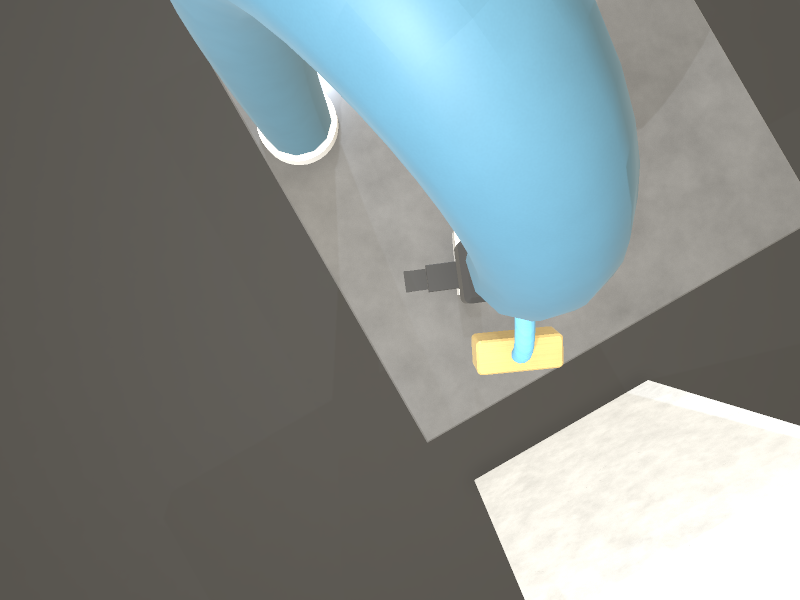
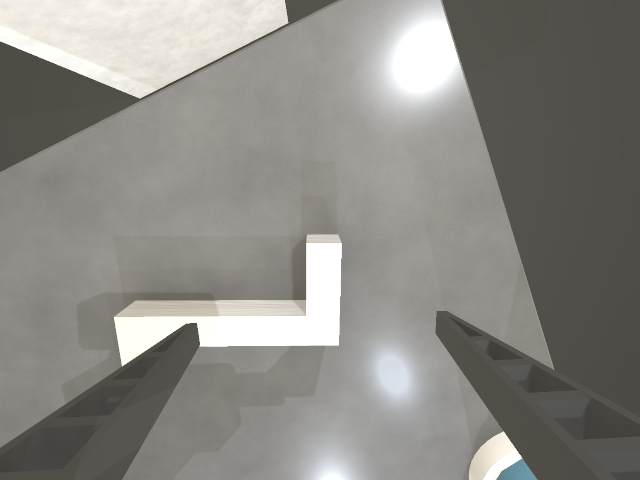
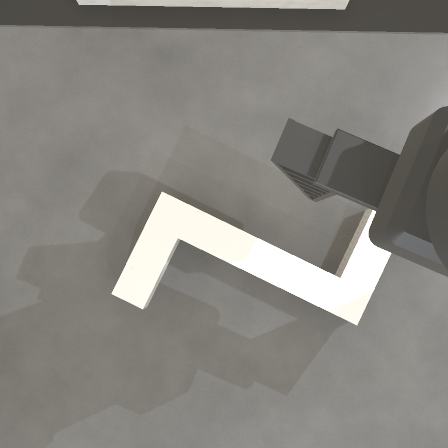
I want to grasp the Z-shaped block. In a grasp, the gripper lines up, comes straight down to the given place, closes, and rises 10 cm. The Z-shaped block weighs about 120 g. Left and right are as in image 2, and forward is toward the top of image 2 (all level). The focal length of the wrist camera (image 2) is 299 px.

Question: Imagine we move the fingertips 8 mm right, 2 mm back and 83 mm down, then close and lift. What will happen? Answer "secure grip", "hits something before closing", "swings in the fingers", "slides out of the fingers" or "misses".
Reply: secure grip
